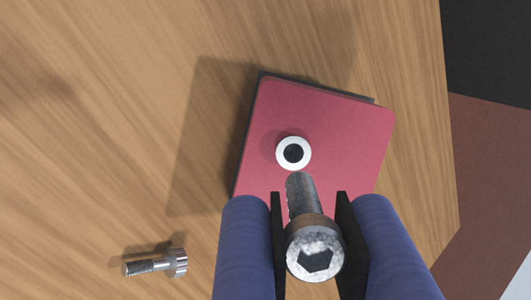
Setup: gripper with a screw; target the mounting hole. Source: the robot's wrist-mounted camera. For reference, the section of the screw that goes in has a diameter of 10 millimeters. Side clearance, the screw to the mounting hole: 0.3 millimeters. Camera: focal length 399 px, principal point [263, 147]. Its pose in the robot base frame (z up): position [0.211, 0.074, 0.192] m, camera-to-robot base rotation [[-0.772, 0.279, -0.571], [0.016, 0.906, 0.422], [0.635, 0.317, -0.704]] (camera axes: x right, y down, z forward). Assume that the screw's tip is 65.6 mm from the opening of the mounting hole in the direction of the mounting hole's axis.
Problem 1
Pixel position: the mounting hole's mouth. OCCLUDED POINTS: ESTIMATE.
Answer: [293, 153]
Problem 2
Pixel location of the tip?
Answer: [299, 183]
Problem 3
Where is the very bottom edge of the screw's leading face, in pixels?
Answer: [298, 196]
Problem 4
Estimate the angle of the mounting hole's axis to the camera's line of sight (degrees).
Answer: 14
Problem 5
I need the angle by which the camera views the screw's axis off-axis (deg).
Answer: 22
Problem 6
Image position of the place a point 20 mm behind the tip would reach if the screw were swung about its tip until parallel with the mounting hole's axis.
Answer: [306, 204]
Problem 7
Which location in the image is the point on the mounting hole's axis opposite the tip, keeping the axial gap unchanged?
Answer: [309, 197]
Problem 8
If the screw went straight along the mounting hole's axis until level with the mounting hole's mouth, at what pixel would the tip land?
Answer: [286, 143]
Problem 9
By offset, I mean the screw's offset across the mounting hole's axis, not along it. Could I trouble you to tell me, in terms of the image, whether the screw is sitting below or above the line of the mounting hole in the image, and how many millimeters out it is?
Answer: Above, 5.1 mm
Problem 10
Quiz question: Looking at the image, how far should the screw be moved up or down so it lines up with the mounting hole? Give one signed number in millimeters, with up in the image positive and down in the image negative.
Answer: -5.1 mm
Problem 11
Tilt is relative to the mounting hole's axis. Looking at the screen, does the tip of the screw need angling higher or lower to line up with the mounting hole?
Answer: Lower
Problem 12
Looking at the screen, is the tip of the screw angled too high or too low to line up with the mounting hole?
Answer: Too high
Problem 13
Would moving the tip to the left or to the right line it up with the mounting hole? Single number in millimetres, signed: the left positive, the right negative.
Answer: -3.9
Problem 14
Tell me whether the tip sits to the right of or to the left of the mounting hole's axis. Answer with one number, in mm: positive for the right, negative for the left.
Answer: -3.9
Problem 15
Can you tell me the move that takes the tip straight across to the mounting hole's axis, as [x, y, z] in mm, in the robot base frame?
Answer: [-2.3, 5.1, 3.2]
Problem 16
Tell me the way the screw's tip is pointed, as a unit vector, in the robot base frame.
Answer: [-0.63, 0.15, -0.76]
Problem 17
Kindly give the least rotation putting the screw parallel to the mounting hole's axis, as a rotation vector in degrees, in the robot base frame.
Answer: [3, -1, -3]
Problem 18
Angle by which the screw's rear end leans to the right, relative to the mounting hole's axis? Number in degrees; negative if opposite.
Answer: -1
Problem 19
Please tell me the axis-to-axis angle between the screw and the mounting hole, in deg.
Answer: 4
